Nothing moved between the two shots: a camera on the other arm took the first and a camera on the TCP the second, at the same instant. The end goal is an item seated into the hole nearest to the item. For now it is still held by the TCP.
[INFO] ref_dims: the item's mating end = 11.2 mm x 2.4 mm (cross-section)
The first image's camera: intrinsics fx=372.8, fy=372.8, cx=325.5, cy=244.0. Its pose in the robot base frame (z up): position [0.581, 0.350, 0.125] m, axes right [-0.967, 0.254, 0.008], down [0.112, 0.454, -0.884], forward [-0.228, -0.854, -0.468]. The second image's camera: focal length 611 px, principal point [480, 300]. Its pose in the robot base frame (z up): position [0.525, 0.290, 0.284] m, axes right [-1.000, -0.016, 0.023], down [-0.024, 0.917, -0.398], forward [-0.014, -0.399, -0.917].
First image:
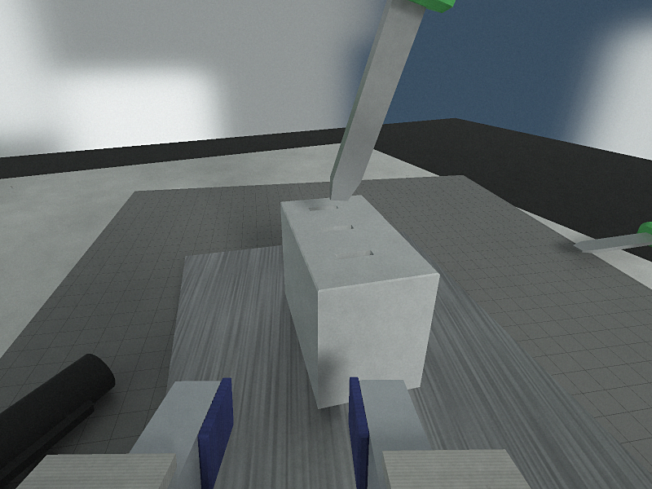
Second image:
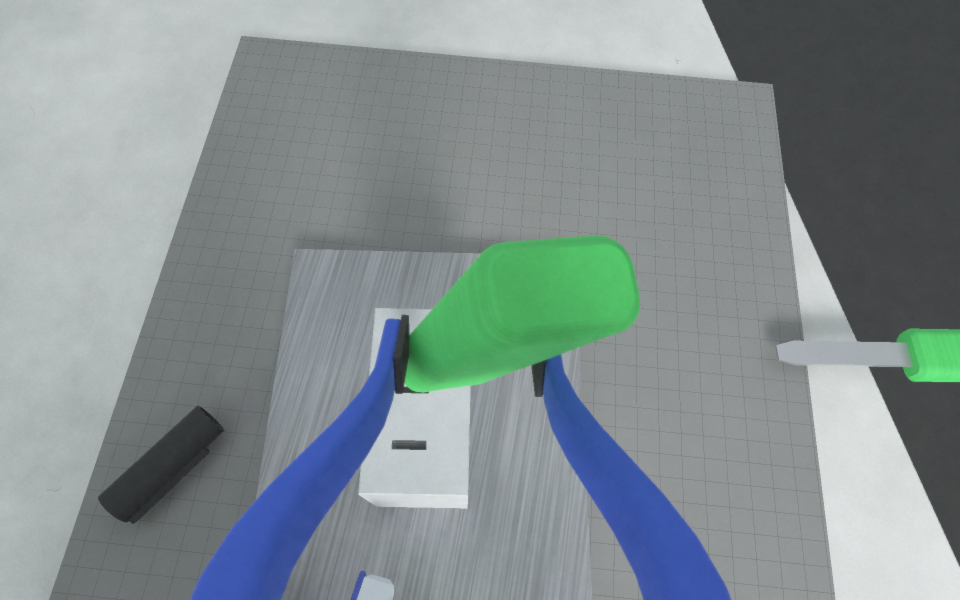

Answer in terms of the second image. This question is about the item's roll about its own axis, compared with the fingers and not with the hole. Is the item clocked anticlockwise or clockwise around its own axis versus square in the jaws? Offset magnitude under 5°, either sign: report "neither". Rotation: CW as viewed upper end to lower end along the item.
anticlockwise
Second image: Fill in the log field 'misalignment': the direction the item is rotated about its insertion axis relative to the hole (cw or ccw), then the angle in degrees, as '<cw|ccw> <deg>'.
ccw 12
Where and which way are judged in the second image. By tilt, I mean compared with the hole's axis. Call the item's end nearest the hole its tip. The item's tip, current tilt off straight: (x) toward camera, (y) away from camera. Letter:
y
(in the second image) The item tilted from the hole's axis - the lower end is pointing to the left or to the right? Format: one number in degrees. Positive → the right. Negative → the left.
-10
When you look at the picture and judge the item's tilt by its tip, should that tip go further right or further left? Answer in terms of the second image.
The tip should go further right.
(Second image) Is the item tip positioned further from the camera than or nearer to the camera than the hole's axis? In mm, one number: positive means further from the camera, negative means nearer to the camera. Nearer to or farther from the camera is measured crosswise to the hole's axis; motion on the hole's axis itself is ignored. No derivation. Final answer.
-1.4
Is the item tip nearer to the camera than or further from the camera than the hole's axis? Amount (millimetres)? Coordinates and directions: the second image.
1.4 mm nearer
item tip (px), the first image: [338, 199]
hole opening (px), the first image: [337, 228]
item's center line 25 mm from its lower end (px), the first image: [362, 131]
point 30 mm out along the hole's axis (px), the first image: [339, 146]
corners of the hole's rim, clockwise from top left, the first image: [319, 228], [351, 224], [354, 228], [322, 232]
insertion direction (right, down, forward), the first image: [-0.01, 0.88, 0.47]
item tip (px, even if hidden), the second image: [409, 384]
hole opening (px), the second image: [412, 388]
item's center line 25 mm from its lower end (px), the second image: [421, 376]
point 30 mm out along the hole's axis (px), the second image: [405, 363]
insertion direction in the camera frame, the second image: [-0.02, 0.40, 0.92]
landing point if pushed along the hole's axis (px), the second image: [411, 392]
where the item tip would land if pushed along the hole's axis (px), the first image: [337, 230]
